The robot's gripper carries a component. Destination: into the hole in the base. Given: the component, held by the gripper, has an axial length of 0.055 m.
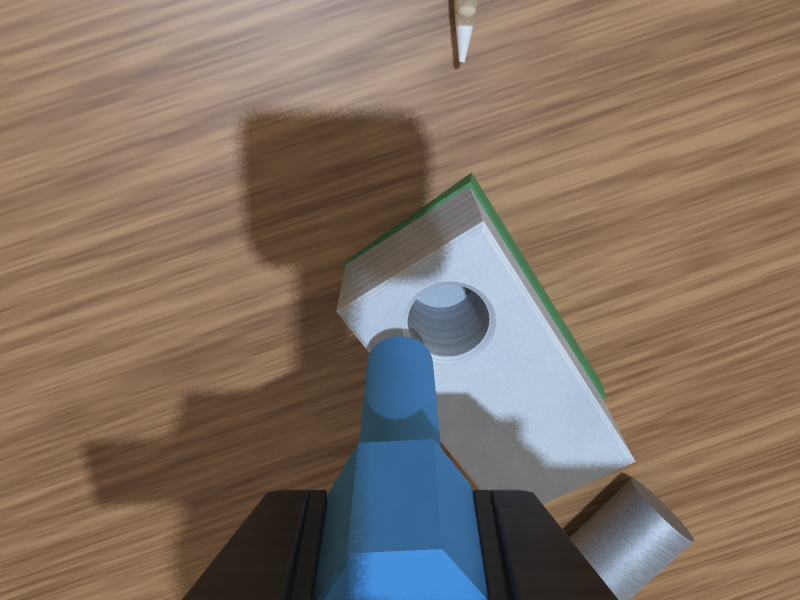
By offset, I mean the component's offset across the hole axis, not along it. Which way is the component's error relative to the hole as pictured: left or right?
Left
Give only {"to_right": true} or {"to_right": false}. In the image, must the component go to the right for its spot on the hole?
{"to_right": true}
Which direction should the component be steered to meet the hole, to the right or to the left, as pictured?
It should be steered to the right.
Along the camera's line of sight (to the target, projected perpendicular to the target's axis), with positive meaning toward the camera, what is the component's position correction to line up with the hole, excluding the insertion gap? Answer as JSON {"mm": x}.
{"mm": 4.2}
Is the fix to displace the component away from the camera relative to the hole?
No
